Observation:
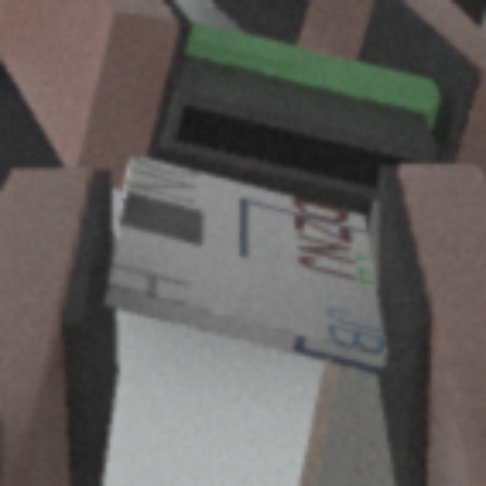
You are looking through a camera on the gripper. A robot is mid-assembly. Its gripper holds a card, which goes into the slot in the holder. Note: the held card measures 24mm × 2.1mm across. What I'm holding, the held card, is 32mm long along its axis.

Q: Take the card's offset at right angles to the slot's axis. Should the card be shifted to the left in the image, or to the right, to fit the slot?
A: It should be shifted to the right.
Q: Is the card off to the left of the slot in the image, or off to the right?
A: It's off to the left.
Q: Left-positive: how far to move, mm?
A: -5.7 mm
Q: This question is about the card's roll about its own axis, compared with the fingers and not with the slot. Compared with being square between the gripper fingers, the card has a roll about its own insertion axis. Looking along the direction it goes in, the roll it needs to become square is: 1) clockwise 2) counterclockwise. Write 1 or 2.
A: 2
